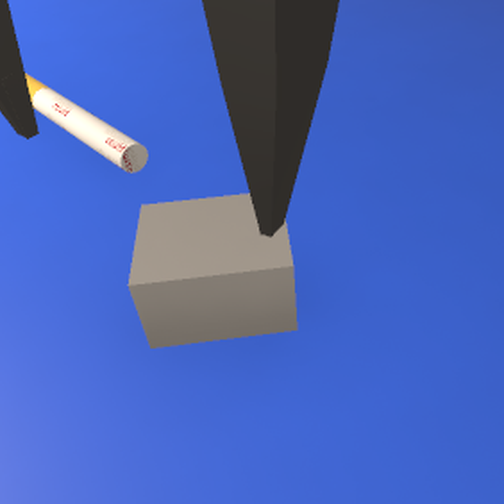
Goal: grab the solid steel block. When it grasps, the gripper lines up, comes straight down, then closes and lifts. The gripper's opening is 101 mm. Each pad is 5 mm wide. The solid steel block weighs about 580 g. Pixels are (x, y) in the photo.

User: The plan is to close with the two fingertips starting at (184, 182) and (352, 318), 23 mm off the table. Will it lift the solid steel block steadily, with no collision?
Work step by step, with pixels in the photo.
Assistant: Way in: clear.
The fingers overlap it by 10 mm from their tips.
They meet a corner or a slope.
That's too steep for friction to hold.
Answer: No.
